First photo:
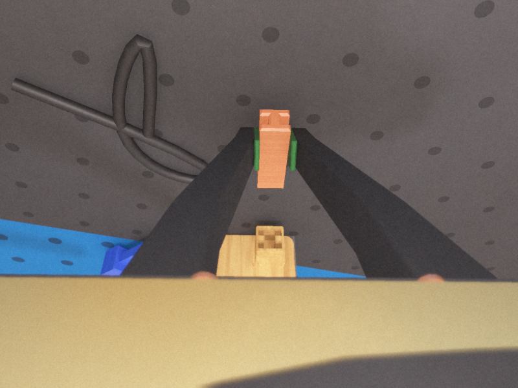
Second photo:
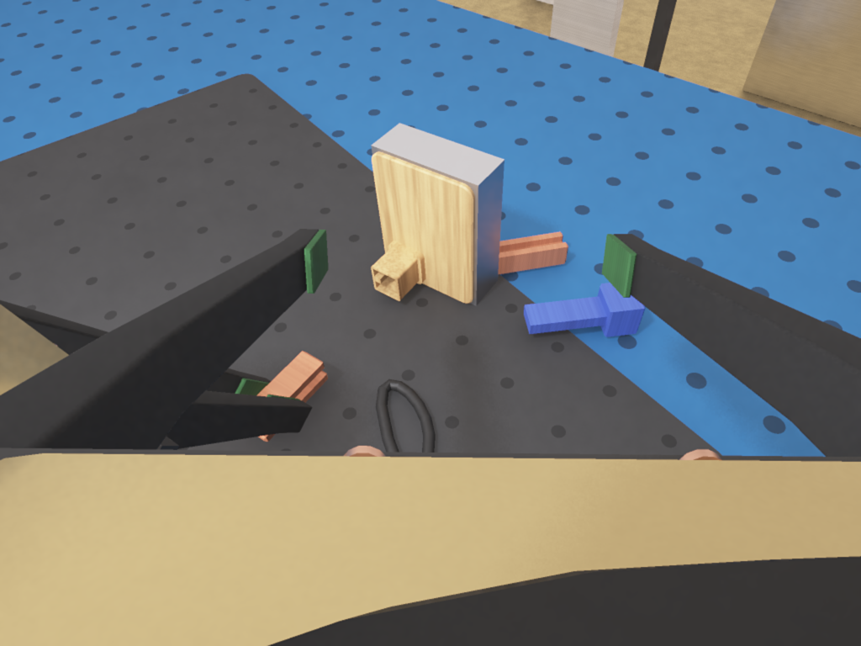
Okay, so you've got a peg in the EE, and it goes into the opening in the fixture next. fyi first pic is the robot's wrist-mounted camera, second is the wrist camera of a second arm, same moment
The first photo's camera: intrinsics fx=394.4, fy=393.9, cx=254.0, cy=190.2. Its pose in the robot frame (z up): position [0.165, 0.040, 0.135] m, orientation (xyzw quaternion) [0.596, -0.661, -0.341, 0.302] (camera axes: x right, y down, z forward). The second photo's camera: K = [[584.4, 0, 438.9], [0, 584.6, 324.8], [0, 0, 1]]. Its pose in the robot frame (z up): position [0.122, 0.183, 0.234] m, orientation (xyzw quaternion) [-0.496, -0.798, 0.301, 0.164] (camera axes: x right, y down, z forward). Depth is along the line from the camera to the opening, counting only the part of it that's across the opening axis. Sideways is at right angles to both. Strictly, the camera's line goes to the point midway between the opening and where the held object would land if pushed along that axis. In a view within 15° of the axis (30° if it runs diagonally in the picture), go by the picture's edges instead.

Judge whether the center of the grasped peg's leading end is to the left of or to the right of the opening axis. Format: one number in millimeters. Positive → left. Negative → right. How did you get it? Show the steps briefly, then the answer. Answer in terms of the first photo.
Leading end at x=269, y=179, opening at x=269, y=238
Gap along the axis ≈ 57.7 mm
Pushed straight in, it lands at x=265, y=235
Its miss has a component of 4.9 px left
Scale that way ≈ 1.61 px/mm
Offset = 4.9 / 1.61 = 3.0 mm
Final answer: 3.0
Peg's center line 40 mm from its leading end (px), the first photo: x=274, y=121
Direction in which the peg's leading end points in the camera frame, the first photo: [-0.02, 0.58, 0.81]
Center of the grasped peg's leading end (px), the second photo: x=316, y=363
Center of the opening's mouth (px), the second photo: x=385, y=284
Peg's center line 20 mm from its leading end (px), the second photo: x=287, y=393
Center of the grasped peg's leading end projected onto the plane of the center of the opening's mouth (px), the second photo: x=390, y=288

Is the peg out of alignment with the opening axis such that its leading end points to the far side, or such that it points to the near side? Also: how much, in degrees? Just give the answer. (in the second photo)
0°
